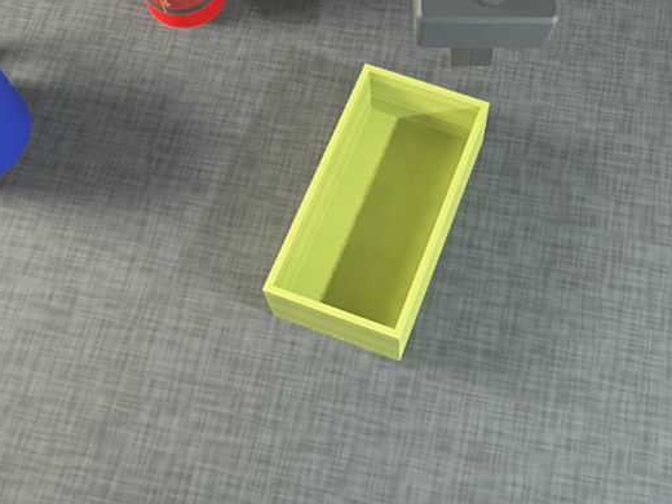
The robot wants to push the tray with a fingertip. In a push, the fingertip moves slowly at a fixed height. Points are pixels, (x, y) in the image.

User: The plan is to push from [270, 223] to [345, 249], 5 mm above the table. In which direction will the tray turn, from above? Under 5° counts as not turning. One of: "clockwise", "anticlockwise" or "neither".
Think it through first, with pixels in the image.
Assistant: In the image, it goes mostly right.
The center of mass is at [382, 213]. Projected to the push's height, it's at [382, 221].
The push's line passes below the center of mass.
Pushing right, below the center of mass, turns it counterclockwise.
Answer: anticlockwise
